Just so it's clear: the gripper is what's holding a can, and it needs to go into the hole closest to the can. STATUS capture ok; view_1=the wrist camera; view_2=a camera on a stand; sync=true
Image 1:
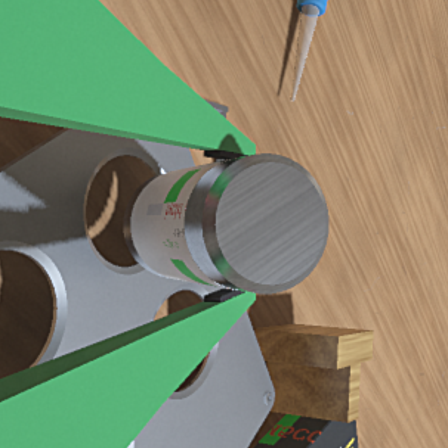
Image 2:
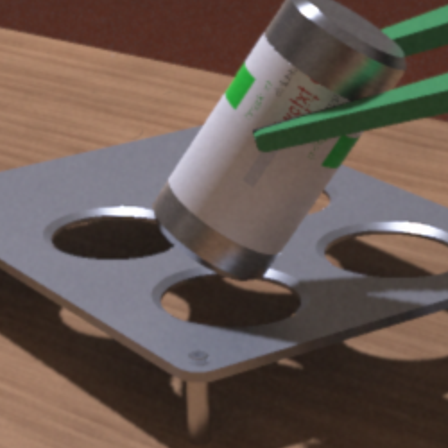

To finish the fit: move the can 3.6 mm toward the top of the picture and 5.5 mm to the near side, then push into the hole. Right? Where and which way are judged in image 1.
No. Swing the can's tail end 32° to the far side, pivoting on its leading end. Then make that move, and guide it straight in.

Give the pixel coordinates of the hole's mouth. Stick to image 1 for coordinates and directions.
(131,211)

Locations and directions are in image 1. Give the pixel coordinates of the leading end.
(174,224)

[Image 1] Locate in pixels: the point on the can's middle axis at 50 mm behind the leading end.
(253,223)

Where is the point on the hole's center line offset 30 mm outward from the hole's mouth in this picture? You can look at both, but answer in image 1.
(223,212)

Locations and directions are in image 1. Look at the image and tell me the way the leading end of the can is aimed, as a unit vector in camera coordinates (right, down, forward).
[-0.55, 0.04, 0.83]

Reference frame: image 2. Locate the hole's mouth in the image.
(230,294)

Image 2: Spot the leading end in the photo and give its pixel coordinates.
(204,245)

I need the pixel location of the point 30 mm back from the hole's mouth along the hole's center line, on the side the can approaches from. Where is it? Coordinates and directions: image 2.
(230,166)

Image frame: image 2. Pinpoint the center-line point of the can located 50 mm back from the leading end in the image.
(329,59)

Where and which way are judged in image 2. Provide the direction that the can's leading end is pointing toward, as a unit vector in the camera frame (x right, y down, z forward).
[-0.49, 0.81, 0.31]

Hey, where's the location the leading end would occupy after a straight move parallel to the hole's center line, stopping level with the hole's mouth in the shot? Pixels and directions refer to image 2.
(204,288)

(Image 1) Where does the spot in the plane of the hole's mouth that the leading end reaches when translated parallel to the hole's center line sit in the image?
(145,224)
